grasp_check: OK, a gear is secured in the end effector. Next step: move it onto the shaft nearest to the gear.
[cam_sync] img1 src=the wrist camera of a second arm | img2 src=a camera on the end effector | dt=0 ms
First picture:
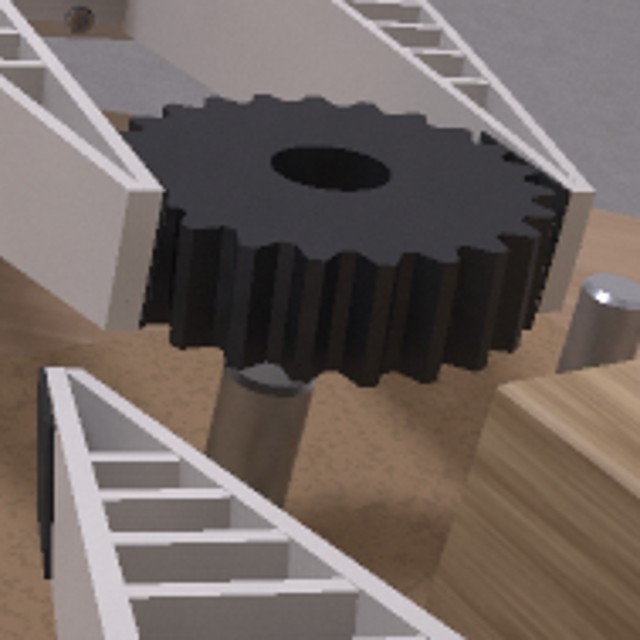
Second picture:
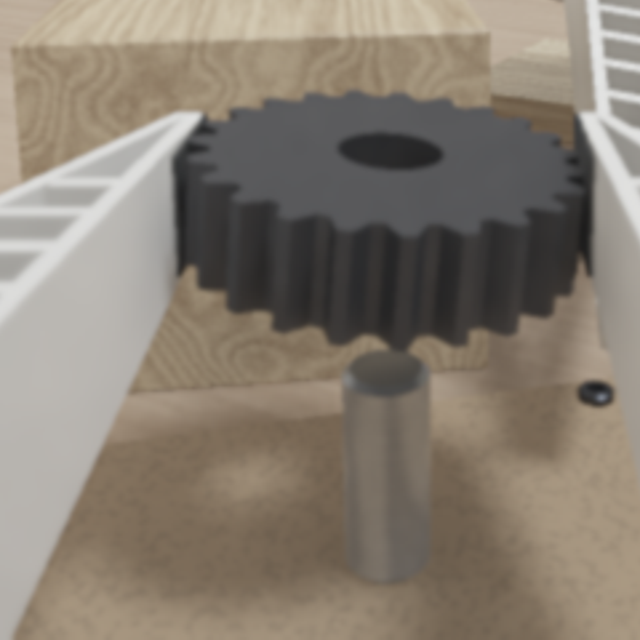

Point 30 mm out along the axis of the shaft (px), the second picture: (382, 117)
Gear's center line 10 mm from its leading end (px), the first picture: (328, 187)
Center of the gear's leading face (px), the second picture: (382, 248)

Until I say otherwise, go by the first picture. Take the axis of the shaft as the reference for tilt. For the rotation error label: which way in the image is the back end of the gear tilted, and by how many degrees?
Left, 5°

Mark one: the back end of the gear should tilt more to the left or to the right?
right

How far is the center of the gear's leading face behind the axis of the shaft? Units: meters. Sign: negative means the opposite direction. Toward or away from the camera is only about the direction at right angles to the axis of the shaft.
-0.0032
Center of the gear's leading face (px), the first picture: (316, 277)
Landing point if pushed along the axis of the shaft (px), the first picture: (291, 384)
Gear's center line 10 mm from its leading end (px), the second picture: (389, 168)
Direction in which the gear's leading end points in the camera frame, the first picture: [-0.03, 0.92, 0.40]
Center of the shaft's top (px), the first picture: (271, 366)
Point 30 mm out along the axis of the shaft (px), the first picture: (328, 107)
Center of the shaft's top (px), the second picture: (385, 367)

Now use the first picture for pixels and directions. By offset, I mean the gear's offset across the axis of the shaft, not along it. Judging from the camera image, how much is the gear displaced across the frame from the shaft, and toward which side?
2.6 mm toward the right

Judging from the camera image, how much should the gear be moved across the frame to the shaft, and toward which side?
2.6 mm toward the left
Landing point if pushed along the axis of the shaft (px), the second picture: (384, 349)
